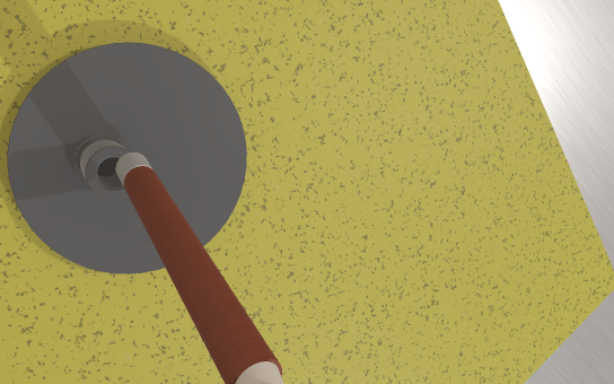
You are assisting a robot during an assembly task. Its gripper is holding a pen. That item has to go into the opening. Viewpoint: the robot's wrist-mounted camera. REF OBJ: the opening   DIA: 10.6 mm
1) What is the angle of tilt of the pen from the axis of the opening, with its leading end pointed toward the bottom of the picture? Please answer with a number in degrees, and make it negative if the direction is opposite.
-18

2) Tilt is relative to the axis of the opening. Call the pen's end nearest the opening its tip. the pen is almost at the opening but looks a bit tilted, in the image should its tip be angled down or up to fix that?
its tip should be angled down.

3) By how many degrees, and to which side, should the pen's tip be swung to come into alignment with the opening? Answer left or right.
5 degrees, right

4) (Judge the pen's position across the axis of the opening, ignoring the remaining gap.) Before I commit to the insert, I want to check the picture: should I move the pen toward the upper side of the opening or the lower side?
Move it toward the lower side in the picture.

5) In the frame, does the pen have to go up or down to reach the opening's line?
It has to go down in the frame.

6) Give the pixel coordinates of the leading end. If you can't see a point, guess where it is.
(131, 165)

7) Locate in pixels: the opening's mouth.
(113, 173)

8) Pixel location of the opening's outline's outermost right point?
(129, 172)

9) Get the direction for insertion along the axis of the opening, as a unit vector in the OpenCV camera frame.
[-0.39, -0.10, 0.92]

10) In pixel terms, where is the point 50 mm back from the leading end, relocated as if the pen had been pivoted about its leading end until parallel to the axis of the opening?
(160, 188)

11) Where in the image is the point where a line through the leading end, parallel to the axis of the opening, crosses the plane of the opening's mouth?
(124, 160)

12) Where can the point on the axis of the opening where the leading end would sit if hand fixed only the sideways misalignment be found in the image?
(119, 179)

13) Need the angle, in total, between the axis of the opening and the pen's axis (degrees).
18 deg
